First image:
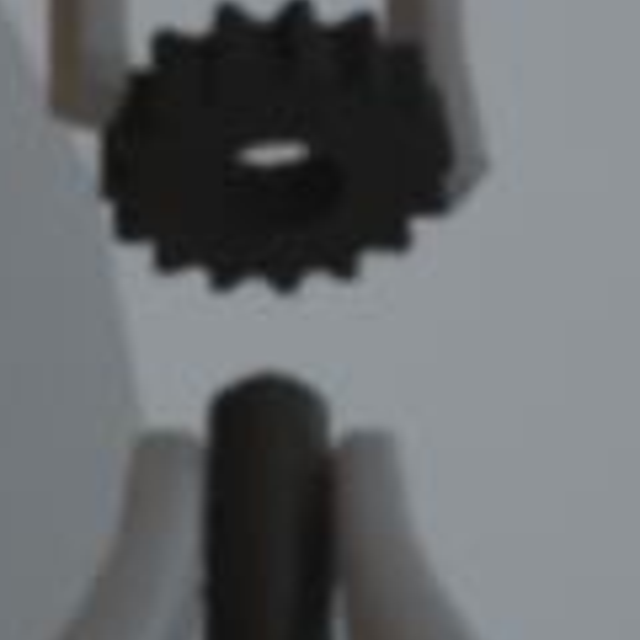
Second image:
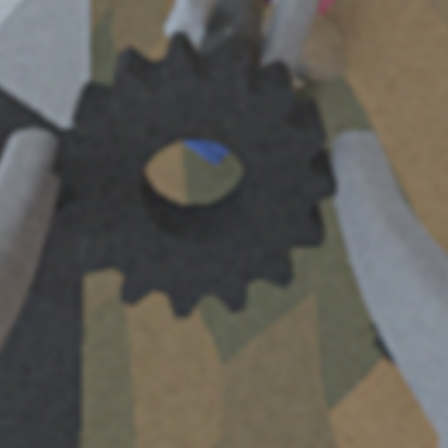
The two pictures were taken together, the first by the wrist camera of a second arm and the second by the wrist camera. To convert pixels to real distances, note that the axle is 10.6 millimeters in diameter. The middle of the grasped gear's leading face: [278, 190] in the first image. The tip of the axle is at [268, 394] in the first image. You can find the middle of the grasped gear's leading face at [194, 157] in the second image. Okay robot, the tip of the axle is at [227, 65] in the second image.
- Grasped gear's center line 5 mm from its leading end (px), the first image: [274, 152]
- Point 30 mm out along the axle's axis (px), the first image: [268, 141]
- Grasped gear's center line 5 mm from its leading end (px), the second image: [194, 174]
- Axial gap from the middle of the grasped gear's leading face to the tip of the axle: 27.3 mm
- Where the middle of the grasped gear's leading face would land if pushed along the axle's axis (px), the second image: [209, 85]
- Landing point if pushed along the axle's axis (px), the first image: [280, 422]
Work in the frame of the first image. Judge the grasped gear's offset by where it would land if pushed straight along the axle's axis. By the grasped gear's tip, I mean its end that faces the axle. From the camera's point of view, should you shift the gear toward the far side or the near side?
The near side
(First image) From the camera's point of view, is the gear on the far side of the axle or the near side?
The far side
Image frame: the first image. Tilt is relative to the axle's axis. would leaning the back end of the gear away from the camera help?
yes
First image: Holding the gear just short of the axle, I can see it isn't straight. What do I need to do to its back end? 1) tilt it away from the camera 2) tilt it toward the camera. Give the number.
1
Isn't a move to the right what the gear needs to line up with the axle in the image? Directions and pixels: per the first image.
No
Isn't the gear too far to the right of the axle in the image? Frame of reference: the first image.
Yes
